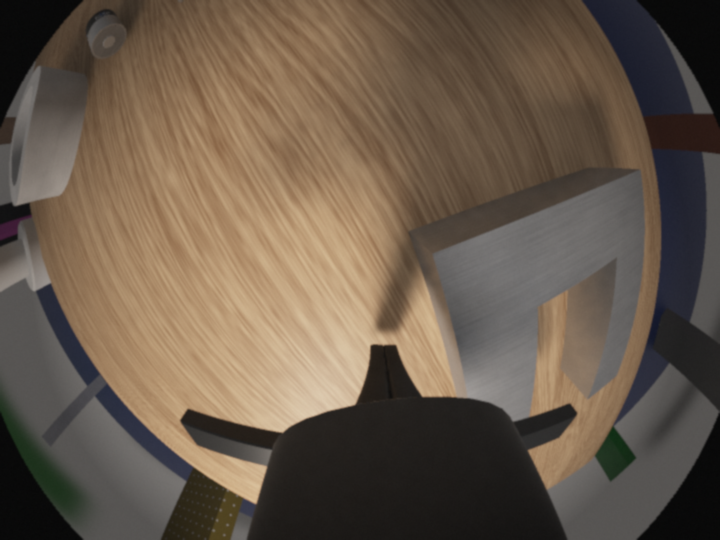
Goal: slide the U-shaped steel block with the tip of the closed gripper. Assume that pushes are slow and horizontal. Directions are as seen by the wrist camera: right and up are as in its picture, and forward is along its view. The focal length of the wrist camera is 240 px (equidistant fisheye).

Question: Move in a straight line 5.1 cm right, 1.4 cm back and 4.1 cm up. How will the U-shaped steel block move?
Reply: It slides, and turns clockwise by about 25° (seen from above).
